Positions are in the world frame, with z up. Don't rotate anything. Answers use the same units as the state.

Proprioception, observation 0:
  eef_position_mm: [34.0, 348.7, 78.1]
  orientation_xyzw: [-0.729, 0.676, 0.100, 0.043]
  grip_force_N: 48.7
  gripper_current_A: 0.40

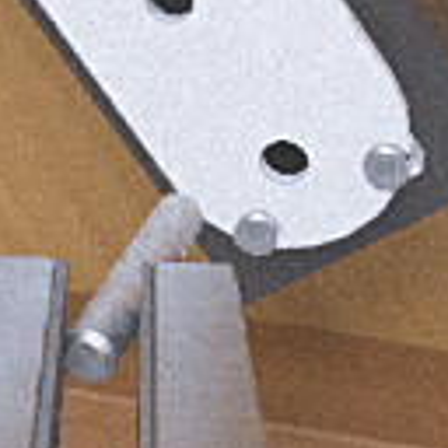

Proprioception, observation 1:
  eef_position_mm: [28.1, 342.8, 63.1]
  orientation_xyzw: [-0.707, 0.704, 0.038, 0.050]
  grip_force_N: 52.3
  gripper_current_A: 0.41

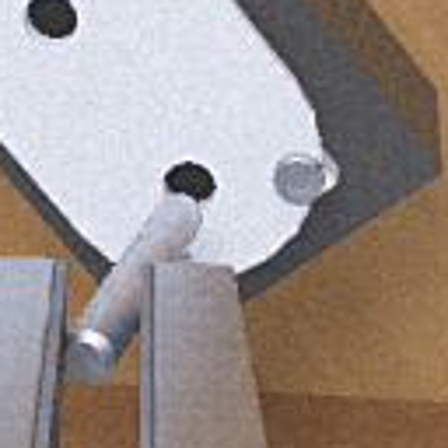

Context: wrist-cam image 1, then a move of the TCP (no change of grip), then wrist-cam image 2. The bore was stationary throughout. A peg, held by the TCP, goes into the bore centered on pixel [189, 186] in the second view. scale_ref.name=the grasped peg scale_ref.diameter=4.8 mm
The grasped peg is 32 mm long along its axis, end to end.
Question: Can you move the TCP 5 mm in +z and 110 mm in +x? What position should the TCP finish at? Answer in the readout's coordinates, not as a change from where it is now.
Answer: [138.1, 342.8, 68.1]
